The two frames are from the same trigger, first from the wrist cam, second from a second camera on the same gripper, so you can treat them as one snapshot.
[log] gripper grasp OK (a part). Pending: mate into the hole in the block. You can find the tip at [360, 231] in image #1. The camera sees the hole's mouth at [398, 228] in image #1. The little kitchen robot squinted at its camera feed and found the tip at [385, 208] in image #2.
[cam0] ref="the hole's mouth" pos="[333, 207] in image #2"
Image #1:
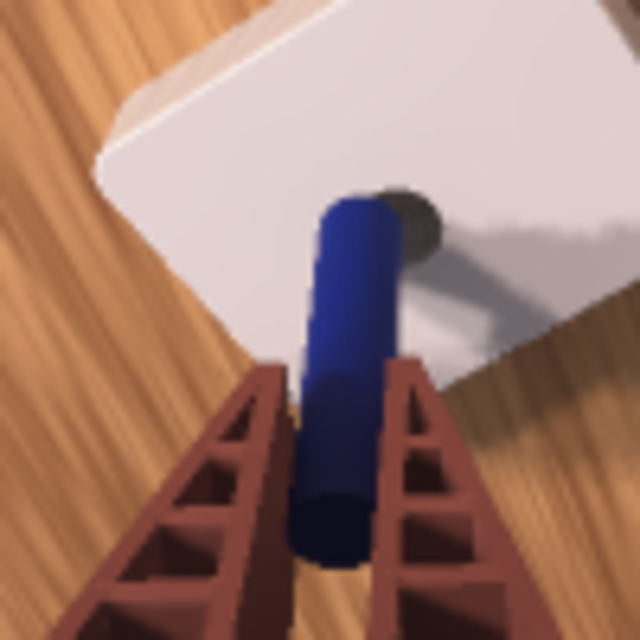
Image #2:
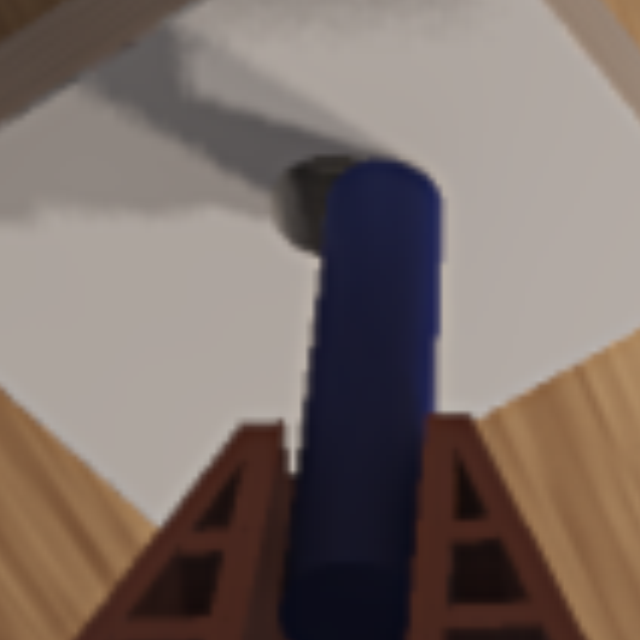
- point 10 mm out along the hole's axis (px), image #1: [392, 274]
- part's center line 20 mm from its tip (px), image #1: [353, 338]
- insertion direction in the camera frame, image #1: [-0.06, -0.53, 0.85]
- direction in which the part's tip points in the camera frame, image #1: [-0.09, -0.58, 0.81]
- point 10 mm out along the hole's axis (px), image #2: [330, 282]
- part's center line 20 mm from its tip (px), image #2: [374, 353]
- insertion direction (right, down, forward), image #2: [-0.12, -0.62, 0.77]
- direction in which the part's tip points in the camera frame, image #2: [-0.09, -0.58, 0.81]
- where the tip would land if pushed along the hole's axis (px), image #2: [385, 205]
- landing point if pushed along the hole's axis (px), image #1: [361, 229]

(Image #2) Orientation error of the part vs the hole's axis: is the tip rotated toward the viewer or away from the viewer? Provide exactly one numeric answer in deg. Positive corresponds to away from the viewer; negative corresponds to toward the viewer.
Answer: 3

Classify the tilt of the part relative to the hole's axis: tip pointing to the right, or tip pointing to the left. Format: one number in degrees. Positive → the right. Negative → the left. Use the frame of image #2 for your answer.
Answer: 2

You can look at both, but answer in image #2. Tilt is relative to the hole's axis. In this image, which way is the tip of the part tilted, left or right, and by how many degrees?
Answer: Right, 2 degrees
